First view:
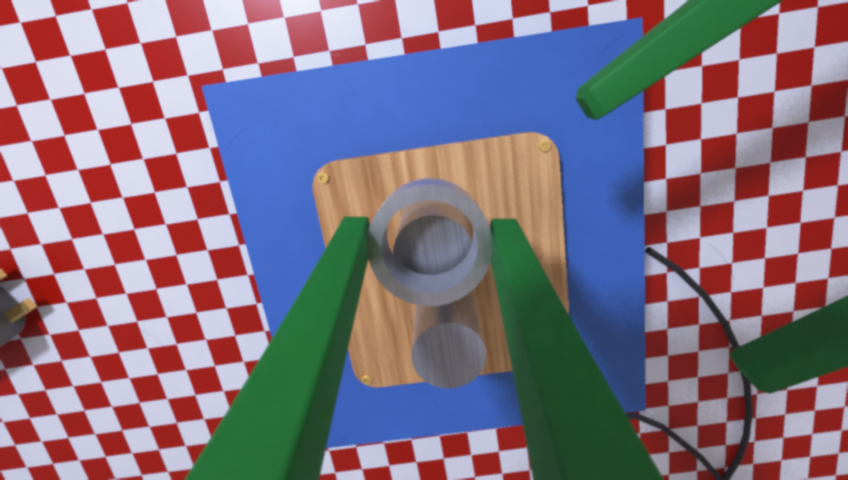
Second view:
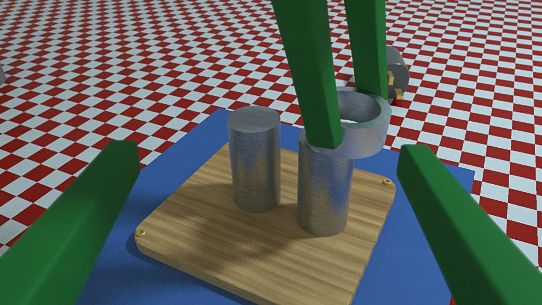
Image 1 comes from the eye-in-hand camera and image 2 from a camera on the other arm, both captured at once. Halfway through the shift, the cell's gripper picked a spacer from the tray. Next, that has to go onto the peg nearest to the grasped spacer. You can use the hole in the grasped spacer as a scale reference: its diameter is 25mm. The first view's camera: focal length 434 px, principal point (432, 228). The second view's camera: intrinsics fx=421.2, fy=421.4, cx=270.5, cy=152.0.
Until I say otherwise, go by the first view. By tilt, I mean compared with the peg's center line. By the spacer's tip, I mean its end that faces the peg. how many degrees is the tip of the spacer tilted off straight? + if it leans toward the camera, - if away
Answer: -3°
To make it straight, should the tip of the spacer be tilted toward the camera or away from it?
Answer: The tip should be tilted 3° toward the camera.
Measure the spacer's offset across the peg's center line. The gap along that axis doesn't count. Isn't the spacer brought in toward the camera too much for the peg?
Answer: Yes
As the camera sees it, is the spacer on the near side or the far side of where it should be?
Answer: the near side
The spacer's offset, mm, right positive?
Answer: -0.9 mm
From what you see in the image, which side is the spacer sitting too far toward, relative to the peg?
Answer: The left
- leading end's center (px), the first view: (430, 234)
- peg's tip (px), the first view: (433, 254)
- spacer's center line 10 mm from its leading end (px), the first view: (429, 243)
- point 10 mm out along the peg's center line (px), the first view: (433, 266)
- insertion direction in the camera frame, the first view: [0.00, -0.28, 0.96]
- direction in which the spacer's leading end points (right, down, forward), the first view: [0.01, -0.23, 0.97]
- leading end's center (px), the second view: (344, 135)
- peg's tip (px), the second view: (327, 136)
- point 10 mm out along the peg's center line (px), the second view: (329, 115)
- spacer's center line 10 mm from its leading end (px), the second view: (347, 114)
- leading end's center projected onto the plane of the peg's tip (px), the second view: (343, 140)
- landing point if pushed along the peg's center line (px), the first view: (430, 231)
